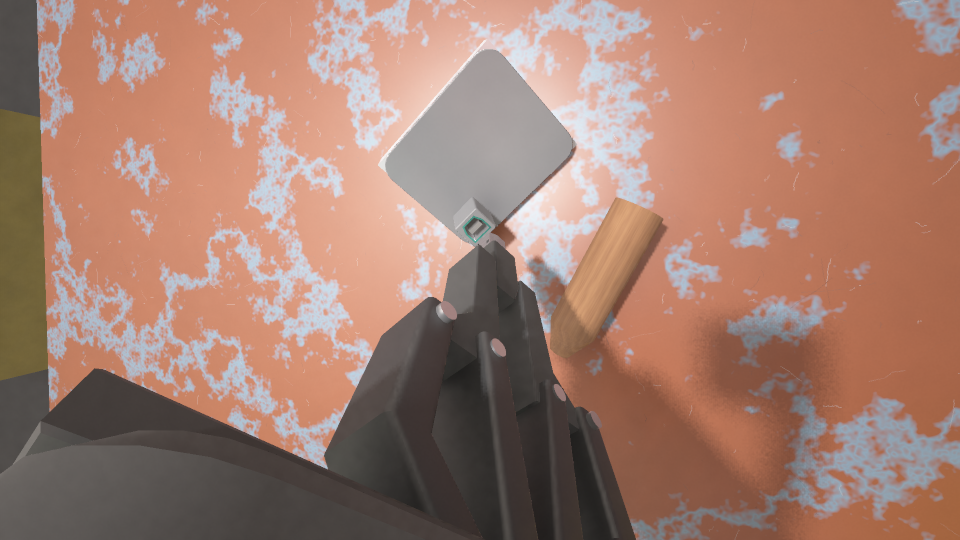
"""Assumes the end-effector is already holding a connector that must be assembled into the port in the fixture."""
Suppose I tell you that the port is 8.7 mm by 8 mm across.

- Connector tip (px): (490, 242)
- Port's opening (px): (475, 228)
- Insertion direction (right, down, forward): [-0.11, -0.46, 0.88]
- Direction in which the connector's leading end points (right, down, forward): [0.00, -0.57, 0.82]
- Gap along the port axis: 21.9 mm
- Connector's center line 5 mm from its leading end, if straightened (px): (492, 247)
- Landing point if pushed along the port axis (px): (483, 222)
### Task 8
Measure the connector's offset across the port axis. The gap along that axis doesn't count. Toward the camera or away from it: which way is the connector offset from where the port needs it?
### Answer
Toward
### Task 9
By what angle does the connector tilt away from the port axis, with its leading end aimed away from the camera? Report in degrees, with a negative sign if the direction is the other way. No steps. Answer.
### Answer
-5
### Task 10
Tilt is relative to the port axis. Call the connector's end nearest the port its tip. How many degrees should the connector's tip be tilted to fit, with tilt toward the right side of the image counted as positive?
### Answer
-8°
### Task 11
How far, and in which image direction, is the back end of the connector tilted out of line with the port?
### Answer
8° to the left
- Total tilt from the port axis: 10 degrees
